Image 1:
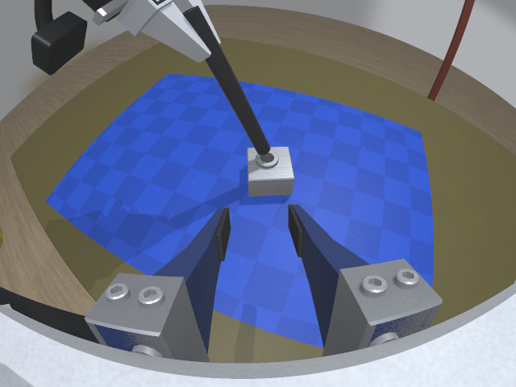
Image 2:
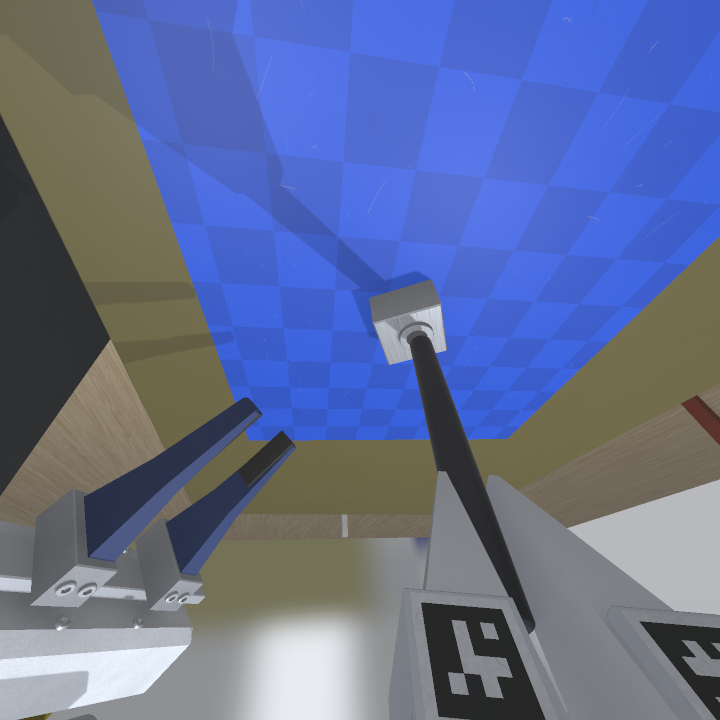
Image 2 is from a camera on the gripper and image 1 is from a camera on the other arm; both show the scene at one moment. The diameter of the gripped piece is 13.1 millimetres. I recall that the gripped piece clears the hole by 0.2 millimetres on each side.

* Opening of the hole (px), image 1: [267, 157]
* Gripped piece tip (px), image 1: [263, 149]
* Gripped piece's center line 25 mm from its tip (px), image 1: [253, 130]
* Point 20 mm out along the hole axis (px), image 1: [267, 142]
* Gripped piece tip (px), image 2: [420, 345]
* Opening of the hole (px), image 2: [416, 338]
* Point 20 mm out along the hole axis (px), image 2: [423, 361]
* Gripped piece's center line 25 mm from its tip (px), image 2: [426, 365]
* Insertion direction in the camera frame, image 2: [-0.06, -0.76, 0.65]
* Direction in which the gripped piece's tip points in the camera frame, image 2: [0.06, -0.50, 0.86]
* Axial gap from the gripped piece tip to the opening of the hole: 9.6 mm
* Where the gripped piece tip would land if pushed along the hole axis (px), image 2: [417, 334]
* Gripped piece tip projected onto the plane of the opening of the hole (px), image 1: [263, 156]
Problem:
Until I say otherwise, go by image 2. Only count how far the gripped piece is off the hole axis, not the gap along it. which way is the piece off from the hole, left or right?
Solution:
right
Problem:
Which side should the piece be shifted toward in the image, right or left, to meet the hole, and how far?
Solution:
Left, 1.2 mm
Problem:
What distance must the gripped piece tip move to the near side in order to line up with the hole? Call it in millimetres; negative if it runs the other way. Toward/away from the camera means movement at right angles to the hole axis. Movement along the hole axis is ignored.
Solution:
-3.3
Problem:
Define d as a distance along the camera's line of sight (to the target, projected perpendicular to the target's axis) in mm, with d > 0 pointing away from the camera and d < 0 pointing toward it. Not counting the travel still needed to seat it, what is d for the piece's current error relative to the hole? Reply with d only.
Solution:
-3.3
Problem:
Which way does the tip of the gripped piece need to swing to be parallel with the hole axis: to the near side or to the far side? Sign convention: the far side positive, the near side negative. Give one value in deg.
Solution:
-20
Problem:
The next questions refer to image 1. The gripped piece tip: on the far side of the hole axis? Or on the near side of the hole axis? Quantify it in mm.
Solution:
0.8 mm to the far side
